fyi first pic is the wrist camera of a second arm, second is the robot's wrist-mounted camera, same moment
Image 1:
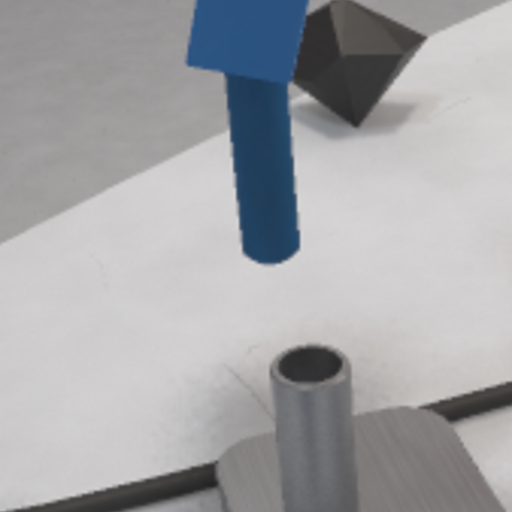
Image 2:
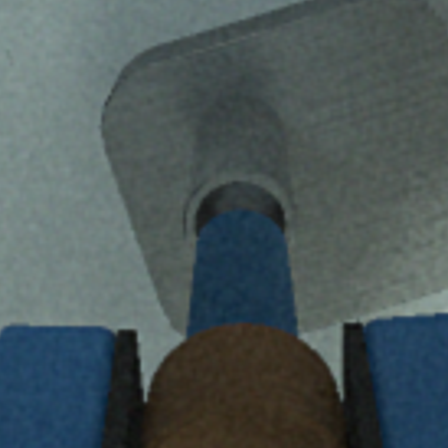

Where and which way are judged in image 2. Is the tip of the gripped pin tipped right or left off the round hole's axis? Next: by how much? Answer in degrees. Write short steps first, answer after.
Tip at (241, 248)
30 mm back along its center line: (243, 372)
If it were straight, that would be at (242, 380)
The difference has a component of 0.9 px right
At about 12.7 px/mm, that's 0.9 / 12.7 = 0.1 mm
Its rear end leans asin(0.1 / 30) = 0° that way
=> 0°
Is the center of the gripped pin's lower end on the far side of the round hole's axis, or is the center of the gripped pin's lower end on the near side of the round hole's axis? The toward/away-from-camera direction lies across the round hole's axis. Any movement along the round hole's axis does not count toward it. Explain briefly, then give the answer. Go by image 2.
Image 2: tip at (241, 248), round hole at (239, 224)
Image 1: tip at (272, 254), round hole at (310, 365)
Let g be the gap along the axis, d the offset away from image 2's camera, and s the offset to the right in image 2
s ≈ 0.2 mm
In image 2 it looks 2.6 mm out along the axis: 0.34 g + 0.94 d = 2.6
In image 1 it looks 18.3 mm out along the axis: 0.83 g - 0.05 d + 0.55 s = 18.3
Solving: g = 21.6 mm, d = -5.1 mm
=> near side
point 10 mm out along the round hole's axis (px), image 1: (306, 315)
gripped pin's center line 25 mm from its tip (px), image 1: (258, 111)
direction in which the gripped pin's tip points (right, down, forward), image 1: [-0.03, 0.86, 0.51]
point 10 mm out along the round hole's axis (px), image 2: (239, 253)
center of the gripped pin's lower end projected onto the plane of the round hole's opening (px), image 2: (241, 185)
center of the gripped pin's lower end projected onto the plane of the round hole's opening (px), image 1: (280, 365)
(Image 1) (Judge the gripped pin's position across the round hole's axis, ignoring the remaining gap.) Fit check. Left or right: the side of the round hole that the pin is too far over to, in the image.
Left
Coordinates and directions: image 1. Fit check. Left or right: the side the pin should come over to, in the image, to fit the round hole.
Right
